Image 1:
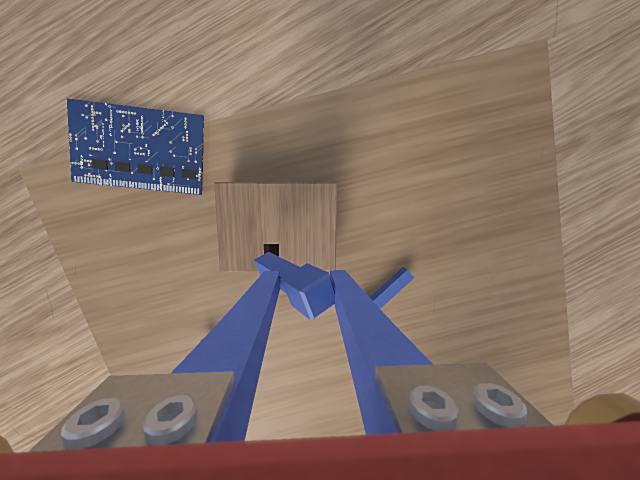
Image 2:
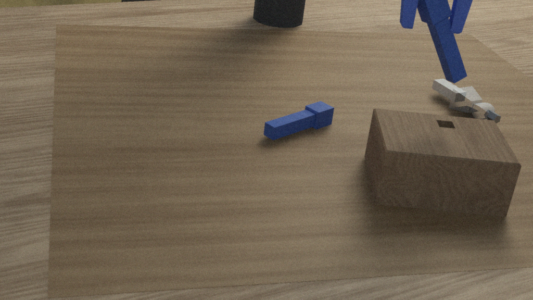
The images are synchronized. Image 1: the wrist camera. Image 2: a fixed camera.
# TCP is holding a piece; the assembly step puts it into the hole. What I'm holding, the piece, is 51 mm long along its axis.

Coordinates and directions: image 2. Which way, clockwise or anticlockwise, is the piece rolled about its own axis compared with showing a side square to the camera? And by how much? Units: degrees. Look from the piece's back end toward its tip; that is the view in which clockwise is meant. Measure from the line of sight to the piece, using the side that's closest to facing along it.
Can't tell exactly from this view: somewhere between 14 deg anticlockwise and 44 deg anticlockwise. I'd look again from closer, or from another side.
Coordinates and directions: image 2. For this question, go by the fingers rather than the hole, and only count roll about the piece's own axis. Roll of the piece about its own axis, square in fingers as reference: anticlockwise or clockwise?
Anticlockwise
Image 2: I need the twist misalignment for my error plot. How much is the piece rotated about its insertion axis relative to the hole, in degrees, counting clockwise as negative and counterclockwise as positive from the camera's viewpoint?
21°
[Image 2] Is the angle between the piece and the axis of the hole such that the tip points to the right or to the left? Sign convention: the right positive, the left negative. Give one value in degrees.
+28
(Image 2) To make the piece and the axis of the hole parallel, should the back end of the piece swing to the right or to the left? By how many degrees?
28 deg right
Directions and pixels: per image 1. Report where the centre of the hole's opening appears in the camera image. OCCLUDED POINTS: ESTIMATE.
[271, 251]
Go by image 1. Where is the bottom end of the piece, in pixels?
[264, 263]
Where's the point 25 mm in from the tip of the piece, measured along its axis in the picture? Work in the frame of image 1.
[286, 276]
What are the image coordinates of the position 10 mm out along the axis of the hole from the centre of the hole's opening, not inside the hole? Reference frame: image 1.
[269, 255]
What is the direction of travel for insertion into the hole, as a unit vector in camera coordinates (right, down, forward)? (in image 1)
[-0.06, -0.17, 0.98]
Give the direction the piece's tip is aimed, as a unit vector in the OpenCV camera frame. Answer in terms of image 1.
[-0.54, -0.14, 0.83]
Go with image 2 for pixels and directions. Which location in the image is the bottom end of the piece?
[456, 78]
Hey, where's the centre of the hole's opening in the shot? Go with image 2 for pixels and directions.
[445, 124]
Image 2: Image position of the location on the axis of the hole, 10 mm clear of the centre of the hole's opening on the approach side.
[449, 107]
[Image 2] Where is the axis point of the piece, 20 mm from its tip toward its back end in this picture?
[445, 45]
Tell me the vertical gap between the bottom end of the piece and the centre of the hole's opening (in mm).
27.6
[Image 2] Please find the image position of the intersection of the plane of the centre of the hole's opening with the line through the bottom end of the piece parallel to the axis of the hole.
[445, 124]
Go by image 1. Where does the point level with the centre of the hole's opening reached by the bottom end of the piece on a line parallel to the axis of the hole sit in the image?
[271, 251]
